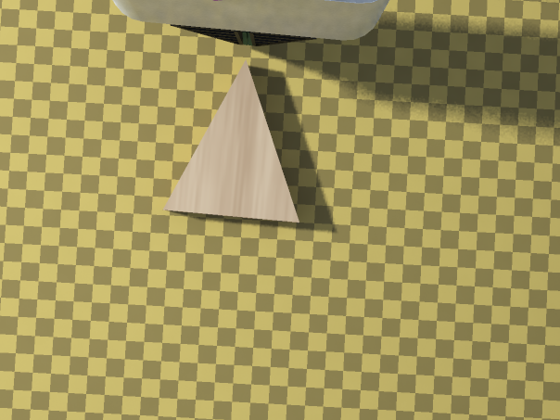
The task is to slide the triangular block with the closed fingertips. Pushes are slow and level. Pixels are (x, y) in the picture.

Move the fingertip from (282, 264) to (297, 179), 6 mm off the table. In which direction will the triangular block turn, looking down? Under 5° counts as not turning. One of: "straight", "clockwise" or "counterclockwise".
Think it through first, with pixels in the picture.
In the picture, it goes mostly up.
The center of mass is at (236, 164).
The push's line passes right of the center of mass.
Pushing up, right of the center of mass, turns it counterclockwise.
Answer: counterclockwise
